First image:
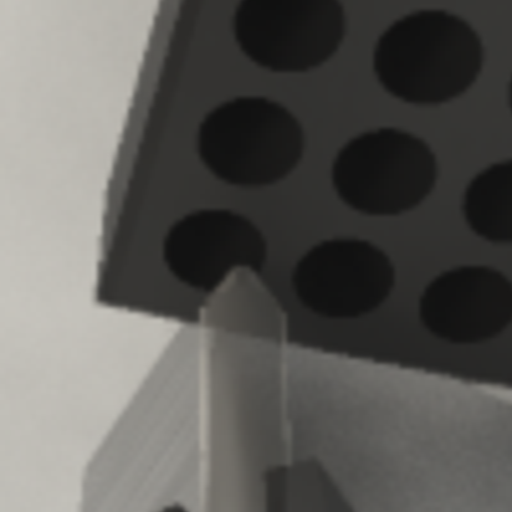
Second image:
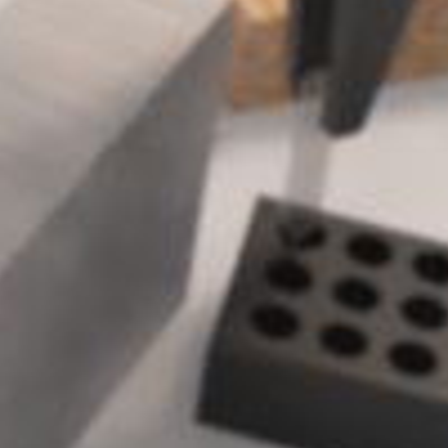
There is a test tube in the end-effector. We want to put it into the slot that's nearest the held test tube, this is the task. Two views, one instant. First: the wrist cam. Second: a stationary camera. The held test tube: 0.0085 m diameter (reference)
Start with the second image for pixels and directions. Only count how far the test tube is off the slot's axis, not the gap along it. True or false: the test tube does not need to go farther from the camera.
False
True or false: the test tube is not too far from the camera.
True
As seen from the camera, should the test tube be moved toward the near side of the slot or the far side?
far
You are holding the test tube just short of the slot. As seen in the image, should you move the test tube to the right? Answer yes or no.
Yes
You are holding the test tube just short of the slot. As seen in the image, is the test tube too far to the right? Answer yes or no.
No
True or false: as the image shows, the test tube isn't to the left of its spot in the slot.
False
